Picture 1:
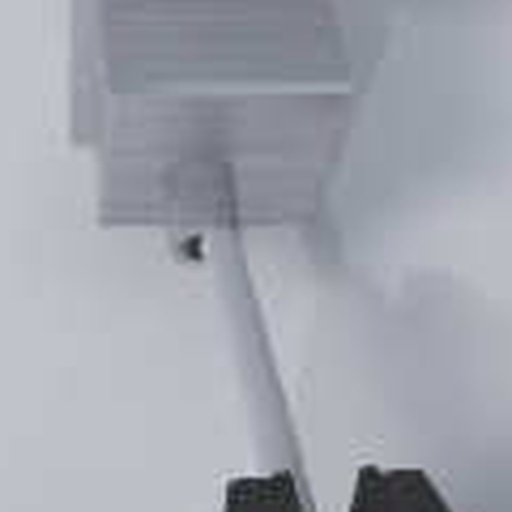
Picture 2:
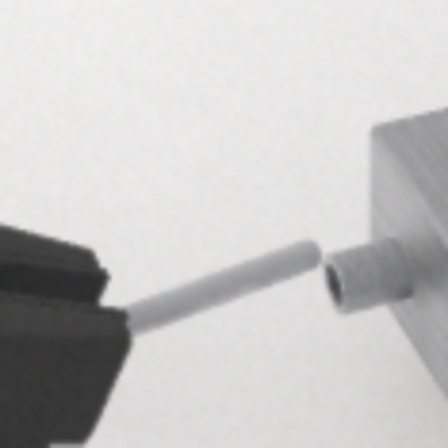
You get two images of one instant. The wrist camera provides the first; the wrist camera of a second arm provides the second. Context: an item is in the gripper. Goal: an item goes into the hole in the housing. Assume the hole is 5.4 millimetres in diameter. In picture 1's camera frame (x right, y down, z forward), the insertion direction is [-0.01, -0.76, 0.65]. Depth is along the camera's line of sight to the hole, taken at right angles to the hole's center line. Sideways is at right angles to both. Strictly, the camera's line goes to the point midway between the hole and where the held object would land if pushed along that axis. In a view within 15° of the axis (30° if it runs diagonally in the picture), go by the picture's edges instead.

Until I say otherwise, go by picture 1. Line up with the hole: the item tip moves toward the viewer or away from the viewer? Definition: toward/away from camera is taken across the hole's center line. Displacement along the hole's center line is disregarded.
Away
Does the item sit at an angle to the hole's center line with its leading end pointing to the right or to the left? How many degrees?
8° left
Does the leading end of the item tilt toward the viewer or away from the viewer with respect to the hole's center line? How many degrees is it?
2° toward
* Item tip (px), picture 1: [216, 229]
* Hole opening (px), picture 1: [206, 246]
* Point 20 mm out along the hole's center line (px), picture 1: [223, 415]
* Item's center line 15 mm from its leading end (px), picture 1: [252, 358]
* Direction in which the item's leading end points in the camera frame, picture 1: [-0.14, -0.76, 0.64]
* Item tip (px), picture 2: [319, 250]
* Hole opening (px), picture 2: [334, 284]
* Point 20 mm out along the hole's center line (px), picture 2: [190, 322]
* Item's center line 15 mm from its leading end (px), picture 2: [217, 288]
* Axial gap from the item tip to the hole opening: 2.0 mm
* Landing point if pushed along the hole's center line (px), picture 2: [334, 246]
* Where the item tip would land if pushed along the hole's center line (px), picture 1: [214, 213]
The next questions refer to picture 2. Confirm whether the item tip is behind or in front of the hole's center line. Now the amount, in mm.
4.3 mm in front
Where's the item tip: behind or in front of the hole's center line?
In front
